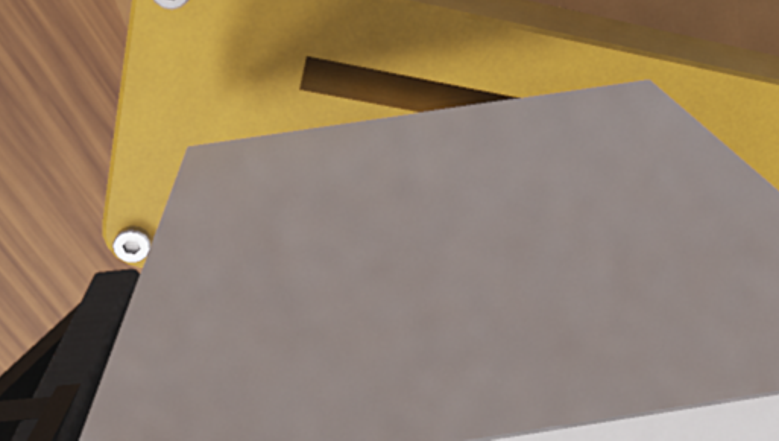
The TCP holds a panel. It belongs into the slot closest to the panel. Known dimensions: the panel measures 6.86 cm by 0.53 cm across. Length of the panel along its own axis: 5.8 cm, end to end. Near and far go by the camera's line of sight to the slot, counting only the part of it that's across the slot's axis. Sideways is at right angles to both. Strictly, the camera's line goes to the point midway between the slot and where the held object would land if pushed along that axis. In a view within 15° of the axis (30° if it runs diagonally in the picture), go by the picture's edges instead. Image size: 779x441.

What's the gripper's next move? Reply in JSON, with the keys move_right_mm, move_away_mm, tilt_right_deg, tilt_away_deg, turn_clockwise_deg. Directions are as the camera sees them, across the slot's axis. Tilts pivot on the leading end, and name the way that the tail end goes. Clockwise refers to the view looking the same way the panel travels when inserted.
{"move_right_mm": 12.9, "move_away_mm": 10.3, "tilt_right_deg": 2, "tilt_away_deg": -1, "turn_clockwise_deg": 21}
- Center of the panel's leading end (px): (422, 128)
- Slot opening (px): (507, 112)
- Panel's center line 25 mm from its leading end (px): (450, 219)
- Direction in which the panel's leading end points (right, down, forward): [-0.08, -0.37, 0.92]
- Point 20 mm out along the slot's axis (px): (545, 166)
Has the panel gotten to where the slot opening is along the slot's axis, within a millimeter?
No
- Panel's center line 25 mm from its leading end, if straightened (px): (456, 214)
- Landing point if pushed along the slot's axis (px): (411, 100)
